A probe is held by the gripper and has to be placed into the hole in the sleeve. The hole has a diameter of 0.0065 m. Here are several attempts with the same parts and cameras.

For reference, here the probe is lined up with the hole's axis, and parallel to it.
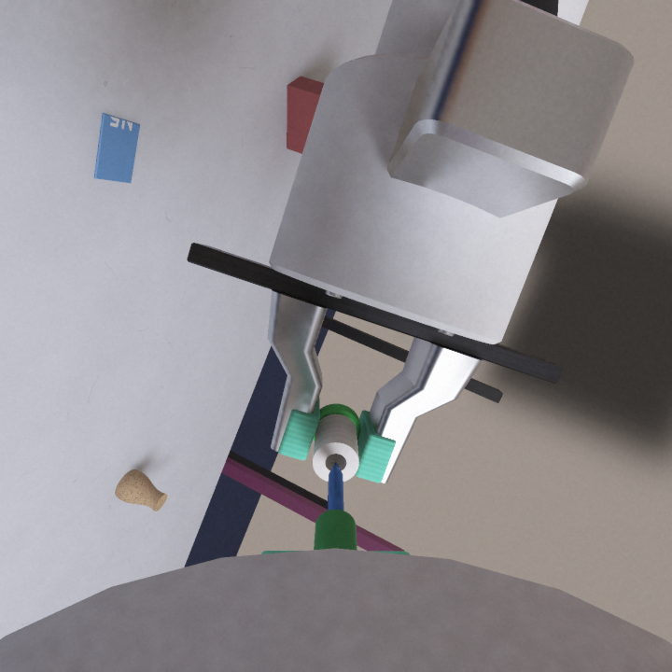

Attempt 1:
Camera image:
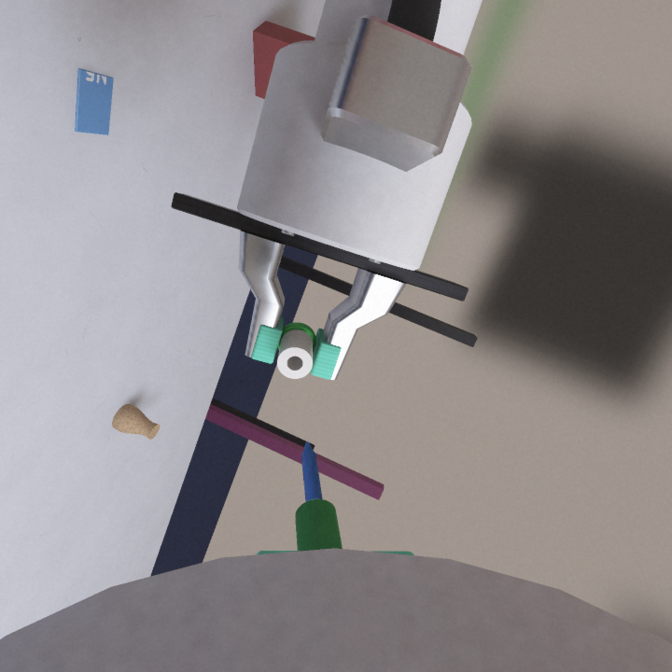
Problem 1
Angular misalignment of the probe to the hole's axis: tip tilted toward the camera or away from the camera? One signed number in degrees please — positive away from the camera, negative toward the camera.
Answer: -2
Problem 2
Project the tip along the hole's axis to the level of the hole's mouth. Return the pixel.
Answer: (309, 364)

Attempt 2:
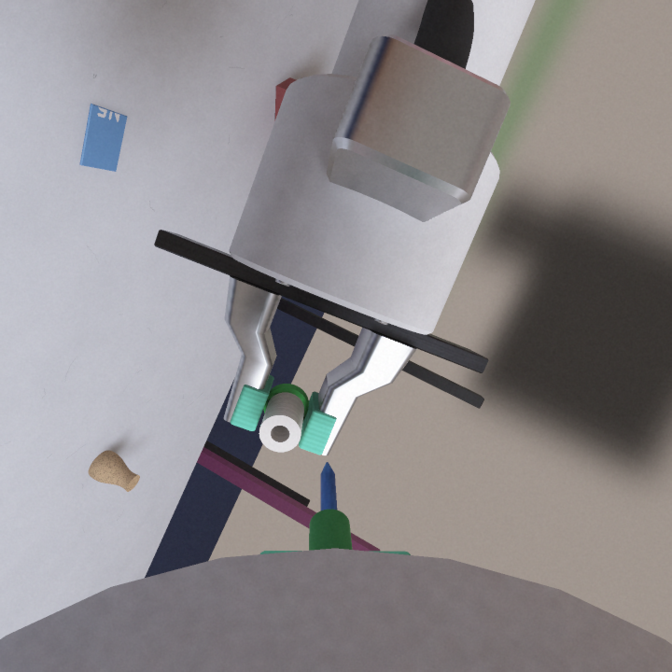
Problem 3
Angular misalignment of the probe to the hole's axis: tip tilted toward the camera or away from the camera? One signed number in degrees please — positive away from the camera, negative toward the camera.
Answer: 0
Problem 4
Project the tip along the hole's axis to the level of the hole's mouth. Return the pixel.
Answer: (327, 434)

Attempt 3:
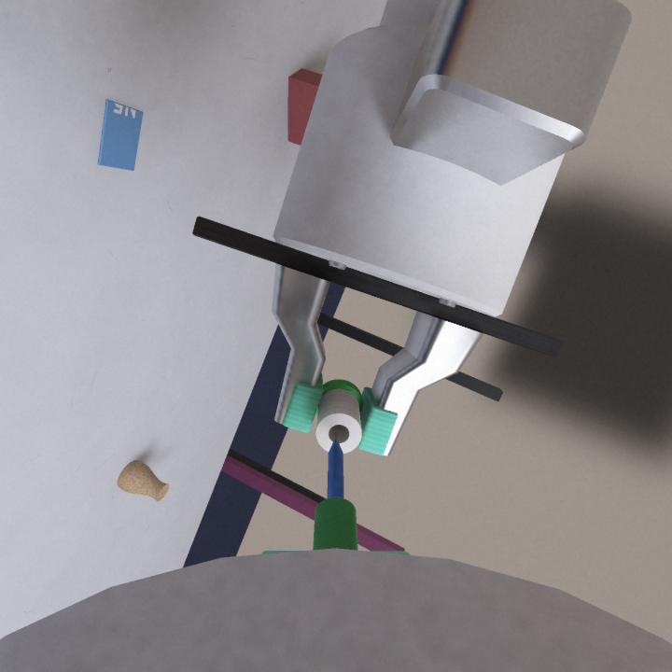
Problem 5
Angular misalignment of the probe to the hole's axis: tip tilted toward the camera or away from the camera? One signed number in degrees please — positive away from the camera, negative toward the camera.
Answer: -10
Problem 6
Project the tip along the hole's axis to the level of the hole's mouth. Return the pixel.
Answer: (335, 430)

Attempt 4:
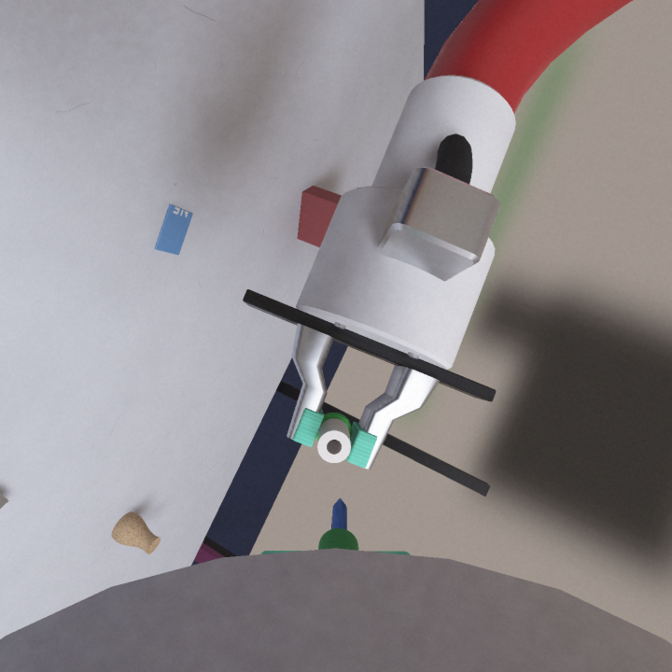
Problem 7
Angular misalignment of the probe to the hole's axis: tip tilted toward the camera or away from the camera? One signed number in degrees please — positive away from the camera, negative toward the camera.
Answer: 2
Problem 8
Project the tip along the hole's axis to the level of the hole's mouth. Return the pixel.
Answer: (337, 443)

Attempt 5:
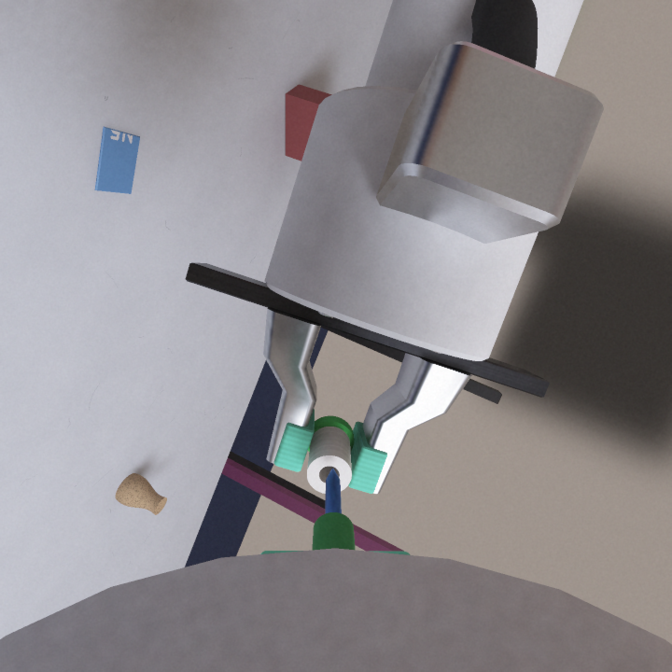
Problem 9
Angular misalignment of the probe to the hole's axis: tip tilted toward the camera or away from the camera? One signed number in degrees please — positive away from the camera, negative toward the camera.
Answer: 2
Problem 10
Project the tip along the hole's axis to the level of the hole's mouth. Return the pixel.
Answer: (332, 463)

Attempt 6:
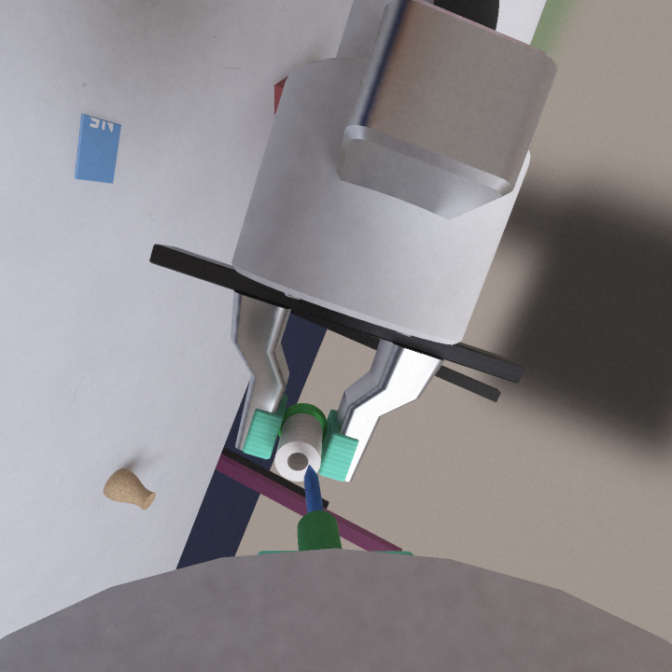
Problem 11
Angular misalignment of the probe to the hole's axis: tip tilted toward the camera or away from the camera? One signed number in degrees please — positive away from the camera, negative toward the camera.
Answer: 2
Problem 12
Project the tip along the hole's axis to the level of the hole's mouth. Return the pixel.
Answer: (309, 461)
